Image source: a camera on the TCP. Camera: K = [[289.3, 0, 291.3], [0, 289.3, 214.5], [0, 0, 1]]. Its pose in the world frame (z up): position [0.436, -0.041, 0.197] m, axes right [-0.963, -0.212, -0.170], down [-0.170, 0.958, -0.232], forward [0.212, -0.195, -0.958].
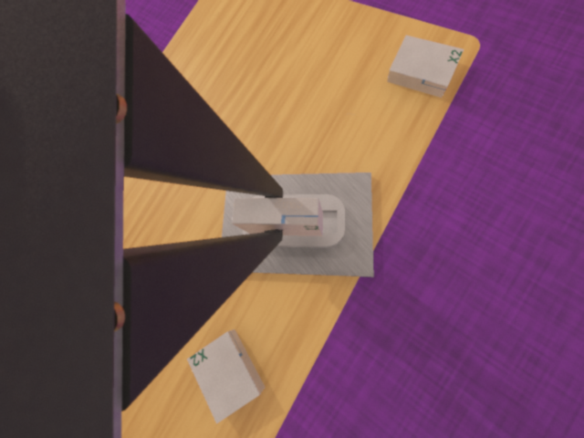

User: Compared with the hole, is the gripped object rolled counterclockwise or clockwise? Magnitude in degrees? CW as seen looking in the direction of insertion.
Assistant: 1 degree clockwise
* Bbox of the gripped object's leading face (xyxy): [251, 213, 323, 236]
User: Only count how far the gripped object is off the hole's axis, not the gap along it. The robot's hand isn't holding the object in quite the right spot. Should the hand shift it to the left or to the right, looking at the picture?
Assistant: It should shift it to the right.
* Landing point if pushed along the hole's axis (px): (294, 232)
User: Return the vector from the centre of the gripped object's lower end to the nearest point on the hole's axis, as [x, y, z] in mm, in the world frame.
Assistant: [-4.7, -8.4, 0.0]
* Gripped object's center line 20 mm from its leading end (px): (279, 216)
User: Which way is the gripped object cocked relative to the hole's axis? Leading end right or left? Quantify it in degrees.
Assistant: 0 degrees
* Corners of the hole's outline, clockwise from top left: (272, 210), (337, 210), (337, 232), (271, 232)
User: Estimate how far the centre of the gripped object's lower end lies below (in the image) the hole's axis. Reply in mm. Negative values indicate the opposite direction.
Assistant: 7.2
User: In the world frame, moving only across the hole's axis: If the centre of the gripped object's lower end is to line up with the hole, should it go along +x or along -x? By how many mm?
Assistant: 4.7 mm -x
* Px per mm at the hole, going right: 1.5
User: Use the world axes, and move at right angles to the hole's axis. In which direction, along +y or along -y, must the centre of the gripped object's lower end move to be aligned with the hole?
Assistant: -y
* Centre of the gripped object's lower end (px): (286, 224)
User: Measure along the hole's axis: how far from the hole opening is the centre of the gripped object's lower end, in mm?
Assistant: Unclear when looking along the axis: probably 23 to 43 mm. A side view would help.
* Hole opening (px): (304, 221)
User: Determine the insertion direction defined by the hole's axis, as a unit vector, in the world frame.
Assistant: [0.00, 0.00, -1.00]
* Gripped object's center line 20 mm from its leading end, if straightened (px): (279, 216)
